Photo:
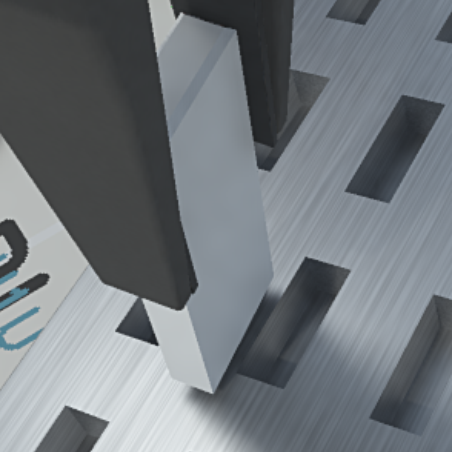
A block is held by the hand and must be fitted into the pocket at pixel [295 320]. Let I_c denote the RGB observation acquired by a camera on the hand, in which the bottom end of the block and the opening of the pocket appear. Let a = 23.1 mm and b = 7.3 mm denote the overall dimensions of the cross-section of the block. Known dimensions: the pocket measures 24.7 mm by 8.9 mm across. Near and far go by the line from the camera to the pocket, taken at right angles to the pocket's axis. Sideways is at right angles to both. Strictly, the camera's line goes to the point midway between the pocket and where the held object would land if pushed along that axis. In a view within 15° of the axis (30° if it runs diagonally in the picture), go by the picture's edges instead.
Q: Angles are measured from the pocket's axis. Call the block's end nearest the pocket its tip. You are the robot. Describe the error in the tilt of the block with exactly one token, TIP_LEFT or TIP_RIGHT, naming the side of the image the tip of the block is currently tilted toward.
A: TIP_LEFT

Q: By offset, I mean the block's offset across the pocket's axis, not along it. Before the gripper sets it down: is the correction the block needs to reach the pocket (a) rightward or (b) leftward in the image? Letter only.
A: a

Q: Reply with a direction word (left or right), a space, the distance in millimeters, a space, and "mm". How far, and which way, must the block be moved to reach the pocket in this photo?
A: right 11.0 mm

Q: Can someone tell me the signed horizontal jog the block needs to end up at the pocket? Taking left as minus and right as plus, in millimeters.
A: +11.0 mm

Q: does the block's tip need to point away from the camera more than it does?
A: no

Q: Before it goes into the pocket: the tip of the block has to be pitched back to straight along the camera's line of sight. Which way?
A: Toward the lens

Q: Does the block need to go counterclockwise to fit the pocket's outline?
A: No

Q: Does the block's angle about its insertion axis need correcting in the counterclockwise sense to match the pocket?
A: No.

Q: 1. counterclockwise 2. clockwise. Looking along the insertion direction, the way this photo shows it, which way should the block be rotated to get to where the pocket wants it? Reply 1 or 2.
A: 2
